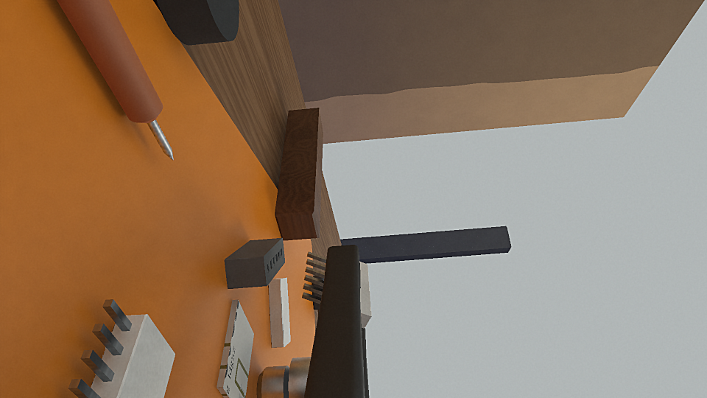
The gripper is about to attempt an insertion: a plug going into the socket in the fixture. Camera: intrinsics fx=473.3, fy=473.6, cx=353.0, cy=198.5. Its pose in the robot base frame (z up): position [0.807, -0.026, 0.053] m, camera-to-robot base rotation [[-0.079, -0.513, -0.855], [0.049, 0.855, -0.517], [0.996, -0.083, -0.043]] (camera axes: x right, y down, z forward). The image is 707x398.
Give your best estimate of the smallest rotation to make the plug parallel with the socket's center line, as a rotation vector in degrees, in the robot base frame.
[15, 26, 0]

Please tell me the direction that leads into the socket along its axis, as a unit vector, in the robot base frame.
[0.00, 0.00, -1.00]

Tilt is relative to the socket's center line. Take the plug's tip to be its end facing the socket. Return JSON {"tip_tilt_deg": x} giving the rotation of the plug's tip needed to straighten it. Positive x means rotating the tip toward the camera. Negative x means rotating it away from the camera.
{"tip_tilt_deg": -19}

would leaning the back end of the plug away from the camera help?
no

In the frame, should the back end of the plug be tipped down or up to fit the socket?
up

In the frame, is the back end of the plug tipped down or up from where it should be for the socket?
down

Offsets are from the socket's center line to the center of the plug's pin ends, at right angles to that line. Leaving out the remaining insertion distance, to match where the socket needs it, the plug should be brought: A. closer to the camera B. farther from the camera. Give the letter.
B

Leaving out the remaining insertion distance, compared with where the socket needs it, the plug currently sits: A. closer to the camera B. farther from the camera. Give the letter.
A

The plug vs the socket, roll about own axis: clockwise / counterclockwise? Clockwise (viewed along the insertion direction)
Counterclockwise

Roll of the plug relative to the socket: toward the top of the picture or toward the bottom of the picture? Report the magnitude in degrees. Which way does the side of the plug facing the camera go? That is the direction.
22 degrees down

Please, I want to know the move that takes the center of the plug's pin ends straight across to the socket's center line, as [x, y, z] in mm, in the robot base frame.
[-0.8, -6.8, 0.0]
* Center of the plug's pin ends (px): (305,273)
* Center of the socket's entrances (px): (275,259)
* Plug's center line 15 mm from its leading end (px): (342,285)
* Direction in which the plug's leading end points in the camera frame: [-0.91, -0.36, -0.20]
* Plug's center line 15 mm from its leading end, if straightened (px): (345,270)
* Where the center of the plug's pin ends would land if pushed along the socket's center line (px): (274,275)
